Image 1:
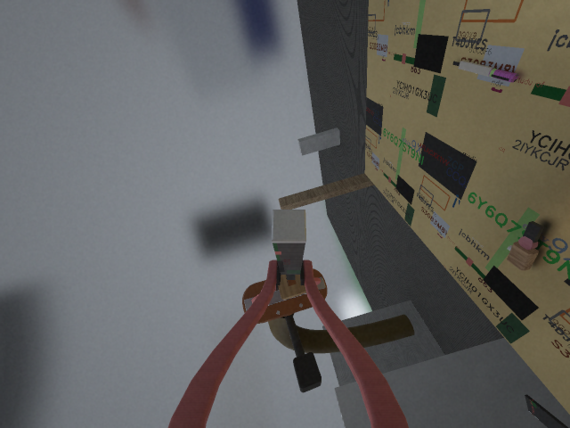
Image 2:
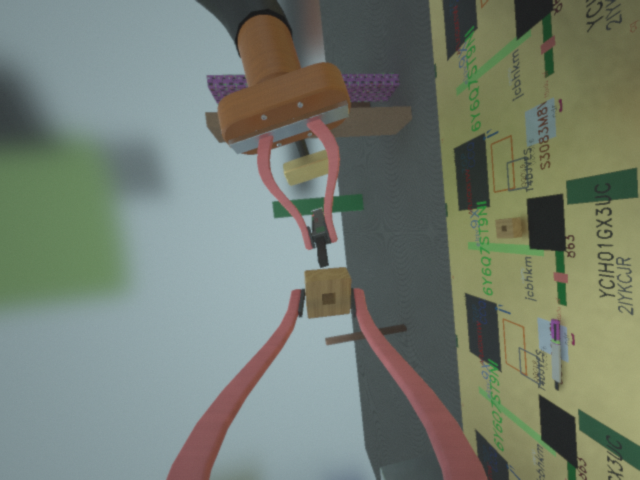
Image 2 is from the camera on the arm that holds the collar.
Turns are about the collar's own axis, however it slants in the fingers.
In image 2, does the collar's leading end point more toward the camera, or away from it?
Away
